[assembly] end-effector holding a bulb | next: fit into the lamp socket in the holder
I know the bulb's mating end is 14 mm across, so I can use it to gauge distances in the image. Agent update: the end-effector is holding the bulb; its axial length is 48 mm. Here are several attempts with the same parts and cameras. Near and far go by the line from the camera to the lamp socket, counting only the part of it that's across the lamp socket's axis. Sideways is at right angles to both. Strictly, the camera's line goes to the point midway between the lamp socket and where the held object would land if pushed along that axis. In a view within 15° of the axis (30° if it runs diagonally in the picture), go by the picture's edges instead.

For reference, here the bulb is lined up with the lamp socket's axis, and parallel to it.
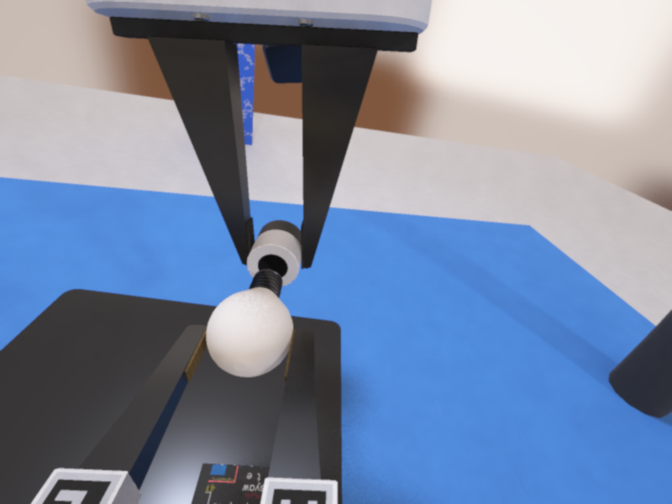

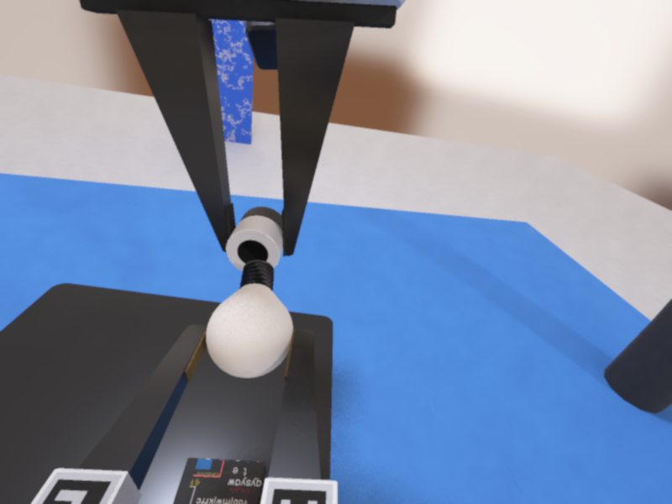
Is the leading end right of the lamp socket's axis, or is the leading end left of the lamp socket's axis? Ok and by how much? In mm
Right, 5 mm
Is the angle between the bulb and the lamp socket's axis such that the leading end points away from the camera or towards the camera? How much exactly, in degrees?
Towards, 9°
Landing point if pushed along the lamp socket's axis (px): (264, 255)

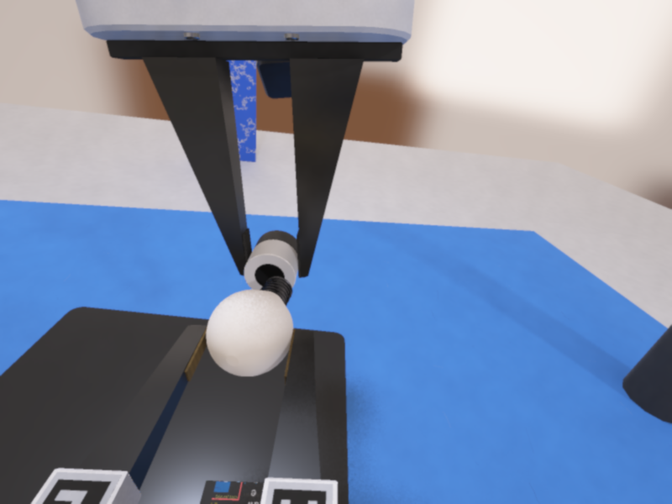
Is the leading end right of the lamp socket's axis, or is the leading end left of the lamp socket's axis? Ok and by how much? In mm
Right, 6 mm
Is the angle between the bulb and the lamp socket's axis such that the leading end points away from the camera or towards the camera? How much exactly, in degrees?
Away, 3°
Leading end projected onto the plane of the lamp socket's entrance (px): (282, 277)

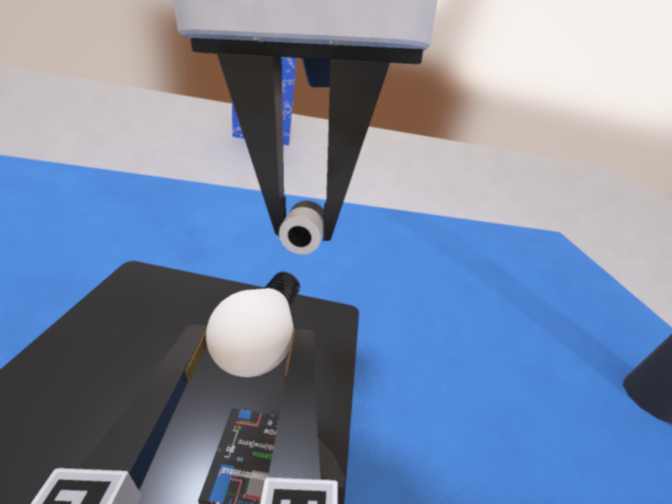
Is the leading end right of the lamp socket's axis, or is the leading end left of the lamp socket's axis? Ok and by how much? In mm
Right, 4 mm
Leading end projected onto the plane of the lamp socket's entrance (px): (309, 231)

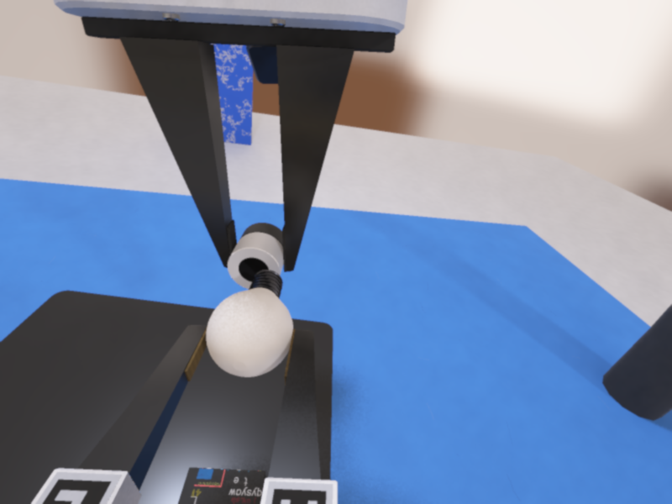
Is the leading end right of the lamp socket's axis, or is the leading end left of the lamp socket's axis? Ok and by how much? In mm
Right, 8 mm
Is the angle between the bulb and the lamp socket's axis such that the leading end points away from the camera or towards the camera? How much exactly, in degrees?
Away, 1°
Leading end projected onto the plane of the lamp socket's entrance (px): (271, 270)

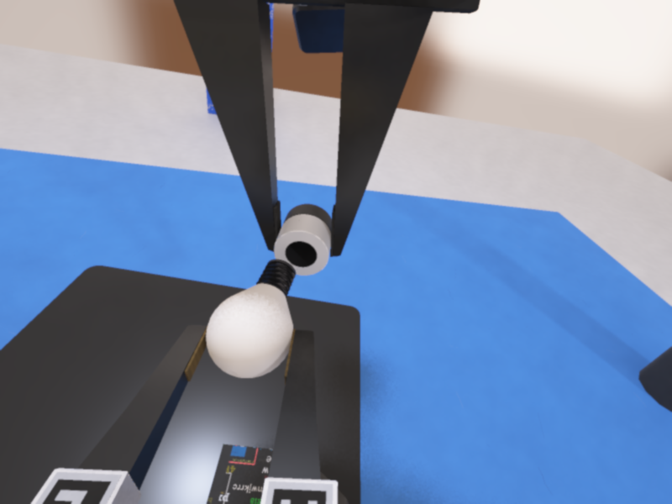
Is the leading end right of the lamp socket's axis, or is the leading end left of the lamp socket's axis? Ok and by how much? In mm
Left, 6 mm
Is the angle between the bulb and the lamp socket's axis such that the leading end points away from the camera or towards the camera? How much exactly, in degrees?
Towards, 15°
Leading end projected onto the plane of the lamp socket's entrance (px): (285, 256)
